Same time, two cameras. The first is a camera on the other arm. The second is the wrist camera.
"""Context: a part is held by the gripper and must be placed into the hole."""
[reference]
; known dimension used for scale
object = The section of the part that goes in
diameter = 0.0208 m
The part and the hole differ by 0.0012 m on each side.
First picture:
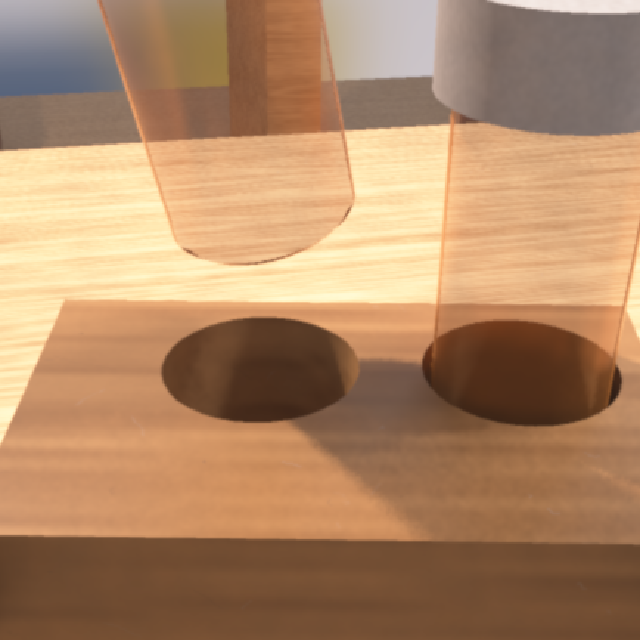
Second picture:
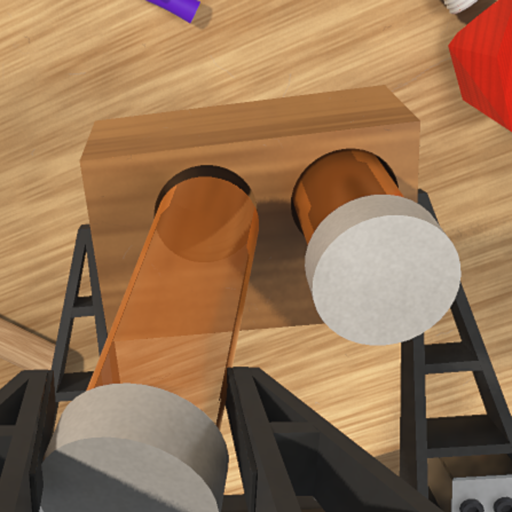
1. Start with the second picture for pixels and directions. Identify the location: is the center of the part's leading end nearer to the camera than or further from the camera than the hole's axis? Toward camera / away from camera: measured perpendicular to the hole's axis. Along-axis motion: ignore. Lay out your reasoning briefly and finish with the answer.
The second picture: leading end at (208, 221), hole at (205, 215)
The first picture: leading end at (264, 215), hole at (260, 365)
Let g be the gap along the axis, d the offset away from the second picture's camera, and s the offset to the right in the second picture
s ≈ 0.5 mm
In the second picture it looks 1.3 mm out along the axis: 0.35 g + 0.94 d = 1.3
In the first picture it looks 16.6 mm out along the axis: 0.85 g - 0.53 d - 0.06 s = 16.6
Solving: g = 16.6 mm, d = -4.8 mm
So: nearer
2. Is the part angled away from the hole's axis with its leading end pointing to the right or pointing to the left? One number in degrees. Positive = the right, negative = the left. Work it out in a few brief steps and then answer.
Leading end at (208, 221)
50 mm back along its center line: (162, 377)
If it were straight, that would be at (215, 339)
The difference has a component of 56.2 px to the left
At about 6.51 px/mm, that's 56.2 / 6.51 = 8.6 mm
Its tail end leans asin(8.6 / 50) = 10° that way, so its leading end points to the right
So: 10
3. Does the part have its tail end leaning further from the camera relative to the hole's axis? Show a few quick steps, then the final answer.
Leading end at (208, 221)
50 mm back along its center line: (162, 377)
If it were straight, that would be at (215, 339)
The difference has a component of 38.2 px further from the camera
At about 5.59 px/mm, that's 38.2 / 5.59 = 6.8 mm
Its tail end leans asin(6.8 / 50) = 8° that way, so its leading end points nearer to the camera
So: yes
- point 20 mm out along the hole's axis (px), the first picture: (254, 204)
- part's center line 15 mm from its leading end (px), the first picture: (233, 89)
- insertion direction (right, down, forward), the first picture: [0.00, 0.81, 0.59]
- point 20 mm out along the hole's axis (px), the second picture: (207, 249)
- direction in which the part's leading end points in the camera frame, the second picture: [0.24, -0.61, 0.76]
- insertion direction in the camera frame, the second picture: [0.09, -0.49, 0.87]
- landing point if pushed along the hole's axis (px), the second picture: (206, 194)
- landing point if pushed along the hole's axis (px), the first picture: (268, 344)
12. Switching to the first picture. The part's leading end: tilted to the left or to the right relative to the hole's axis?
right
